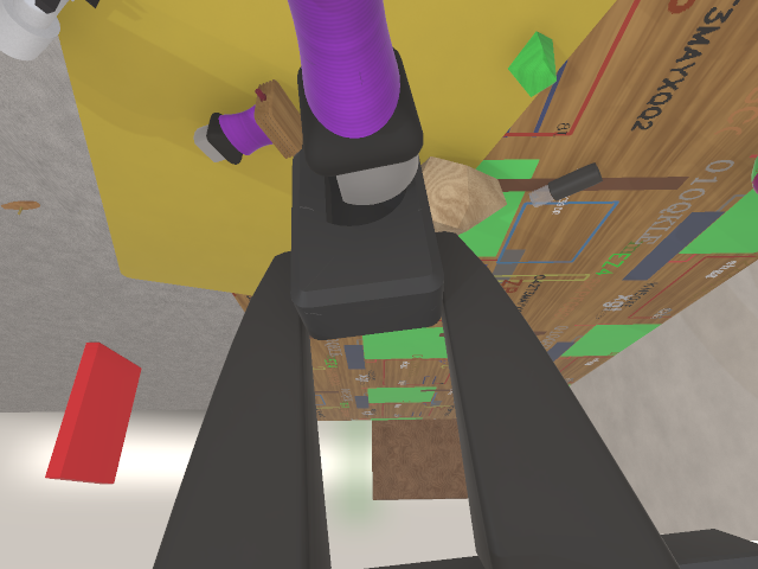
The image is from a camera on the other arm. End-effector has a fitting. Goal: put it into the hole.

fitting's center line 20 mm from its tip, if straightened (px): (355,79)
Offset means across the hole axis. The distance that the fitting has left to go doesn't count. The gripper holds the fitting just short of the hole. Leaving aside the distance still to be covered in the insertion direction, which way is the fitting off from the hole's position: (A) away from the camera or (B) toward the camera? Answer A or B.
A
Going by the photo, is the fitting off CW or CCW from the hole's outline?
It's off 3° CCW.
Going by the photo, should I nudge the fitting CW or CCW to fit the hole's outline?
Nudge it 3° CW.
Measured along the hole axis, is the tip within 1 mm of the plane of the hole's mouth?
yes
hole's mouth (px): (354,185)
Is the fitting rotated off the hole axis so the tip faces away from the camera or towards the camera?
away
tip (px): (367,166)
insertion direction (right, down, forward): [0.08, 0.53, 0.84]
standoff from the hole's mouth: 0.8 mm
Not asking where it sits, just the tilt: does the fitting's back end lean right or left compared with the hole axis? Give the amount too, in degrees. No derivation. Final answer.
2 degrees left
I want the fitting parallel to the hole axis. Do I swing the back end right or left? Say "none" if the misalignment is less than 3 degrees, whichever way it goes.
none
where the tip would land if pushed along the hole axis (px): (368,169)
